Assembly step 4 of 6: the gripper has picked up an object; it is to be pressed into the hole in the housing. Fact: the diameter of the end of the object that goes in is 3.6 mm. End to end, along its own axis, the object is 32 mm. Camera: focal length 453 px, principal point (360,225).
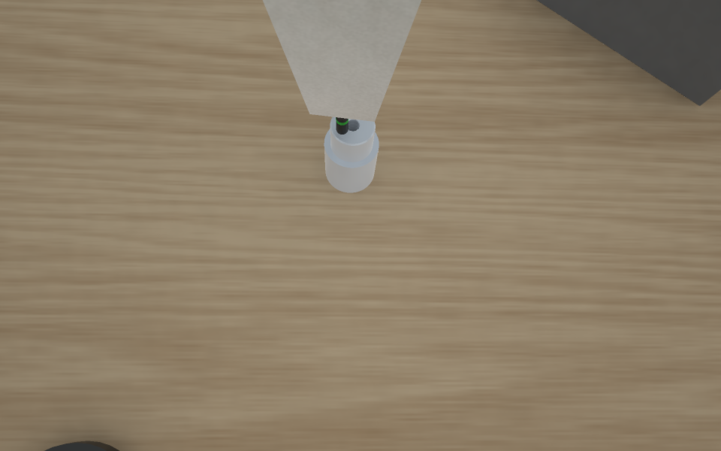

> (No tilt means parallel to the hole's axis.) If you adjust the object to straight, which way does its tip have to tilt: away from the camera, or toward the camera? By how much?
Toward the camera, 6 degrees

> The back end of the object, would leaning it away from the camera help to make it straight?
Yes

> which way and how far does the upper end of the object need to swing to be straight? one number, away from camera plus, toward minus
+6°

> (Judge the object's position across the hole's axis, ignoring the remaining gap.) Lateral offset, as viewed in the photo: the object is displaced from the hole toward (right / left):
Left

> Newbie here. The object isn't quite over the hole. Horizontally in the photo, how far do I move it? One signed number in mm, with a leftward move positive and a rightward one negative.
-3.1 mm

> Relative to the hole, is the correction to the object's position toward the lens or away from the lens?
Away from the lens
